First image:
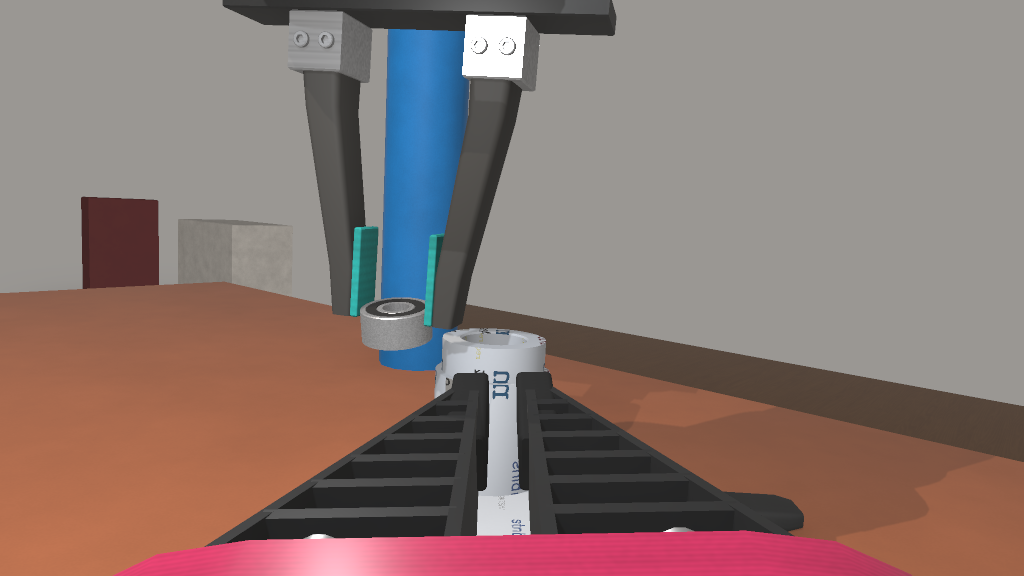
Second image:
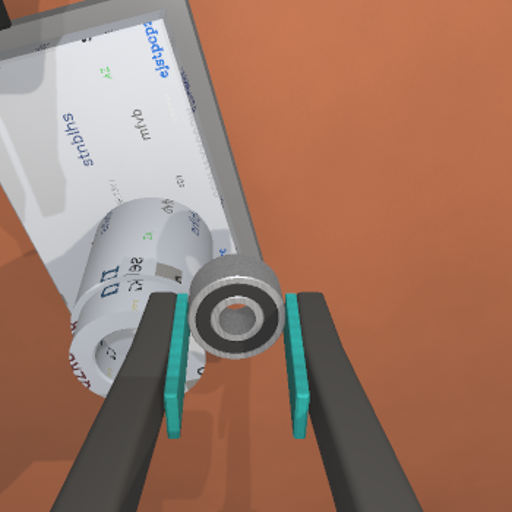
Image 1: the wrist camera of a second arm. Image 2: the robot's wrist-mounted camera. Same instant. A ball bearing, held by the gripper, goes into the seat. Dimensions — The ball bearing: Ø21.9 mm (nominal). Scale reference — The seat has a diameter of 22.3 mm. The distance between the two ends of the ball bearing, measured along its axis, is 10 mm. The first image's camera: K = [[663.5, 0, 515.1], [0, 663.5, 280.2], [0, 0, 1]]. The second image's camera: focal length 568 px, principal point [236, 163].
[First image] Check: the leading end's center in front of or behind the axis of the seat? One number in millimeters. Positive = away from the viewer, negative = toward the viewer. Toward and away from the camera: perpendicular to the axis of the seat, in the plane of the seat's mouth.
-15
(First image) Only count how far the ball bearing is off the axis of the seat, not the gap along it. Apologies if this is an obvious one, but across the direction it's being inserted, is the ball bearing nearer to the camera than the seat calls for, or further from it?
nearer
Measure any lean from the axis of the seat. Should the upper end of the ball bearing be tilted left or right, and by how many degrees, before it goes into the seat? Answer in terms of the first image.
Right, 4 degrees
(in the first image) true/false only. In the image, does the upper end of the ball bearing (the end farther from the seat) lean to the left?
true
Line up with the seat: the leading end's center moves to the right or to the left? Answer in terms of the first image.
Right
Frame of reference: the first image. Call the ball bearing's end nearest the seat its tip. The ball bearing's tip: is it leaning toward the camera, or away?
away
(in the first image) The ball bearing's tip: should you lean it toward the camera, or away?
toward
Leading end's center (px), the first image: [397, 337]
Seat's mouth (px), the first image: [494, 337]
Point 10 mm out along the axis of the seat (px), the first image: [496, 309]
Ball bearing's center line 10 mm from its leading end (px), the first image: [395, 307]
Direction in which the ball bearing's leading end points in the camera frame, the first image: [0.01, 0.96, 0.27]
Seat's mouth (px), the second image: [137, 360]
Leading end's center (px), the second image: [235, 294]
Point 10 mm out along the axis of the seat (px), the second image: [133, 392]
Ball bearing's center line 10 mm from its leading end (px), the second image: [237, 319]
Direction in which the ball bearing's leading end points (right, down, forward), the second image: [-0.05, -0.34, 0.94]
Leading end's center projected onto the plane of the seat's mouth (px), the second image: [234, 288]
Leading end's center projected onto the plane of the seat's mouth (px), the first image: [397, 344]
